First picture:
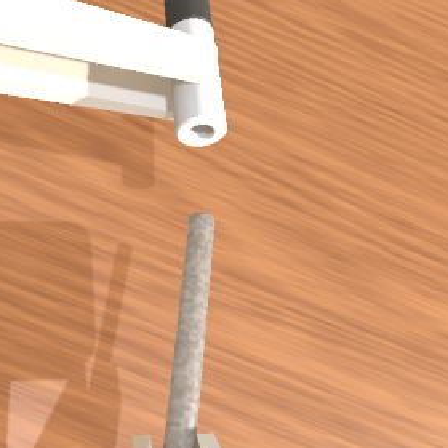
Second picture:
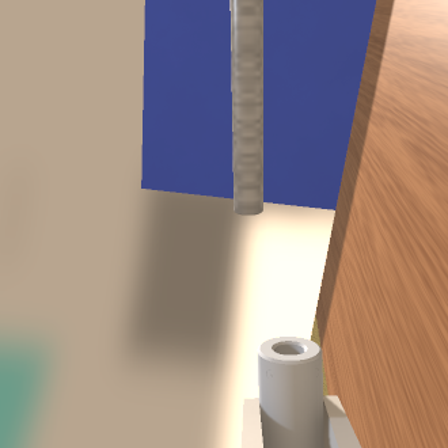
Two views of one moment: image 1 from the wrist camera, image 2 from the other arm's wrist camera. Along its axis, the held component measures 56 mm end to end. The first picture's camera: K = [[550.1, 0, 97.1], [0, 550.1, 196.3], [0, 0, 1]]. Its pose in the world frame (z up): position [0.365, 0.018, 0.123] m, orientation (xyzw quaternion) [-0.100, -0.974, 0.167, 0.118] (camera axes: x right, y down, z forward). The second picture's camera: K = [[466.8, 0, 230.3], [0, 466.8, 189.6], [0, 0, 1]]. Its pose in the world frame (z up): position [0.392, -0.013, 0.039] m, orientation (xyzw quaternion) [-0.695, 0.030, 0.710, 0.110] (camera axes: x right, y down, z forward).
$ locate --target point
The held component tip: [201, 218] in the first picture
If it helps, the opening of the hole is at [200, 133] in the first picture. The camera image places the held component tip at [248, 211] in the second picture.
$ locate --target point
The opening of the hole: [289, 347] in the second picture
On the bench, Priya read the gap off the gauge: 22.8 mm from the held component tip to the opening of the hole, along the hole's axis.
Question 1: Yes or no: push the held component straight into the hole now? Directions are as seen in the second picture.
No. Swing the held component's back end 10.2° to the far side, pivoting on its leading end. Shift the held component 5.7 mm right and 4.5 mm to the far side. Then guide it straight in.
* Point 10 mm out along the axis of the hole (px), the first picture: [205, 175]
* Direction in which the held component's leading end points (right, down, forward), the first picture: [0.18, -0.85, 0.49]
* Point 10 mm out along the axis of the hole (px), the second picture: [287, 286]
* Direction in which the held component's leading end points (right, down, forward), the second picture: [0.02, 0.97, 0.24]
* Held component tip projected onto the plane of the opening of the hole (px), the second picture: [253, 359]
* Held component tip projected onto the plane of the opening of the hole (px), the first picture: [190, 112]
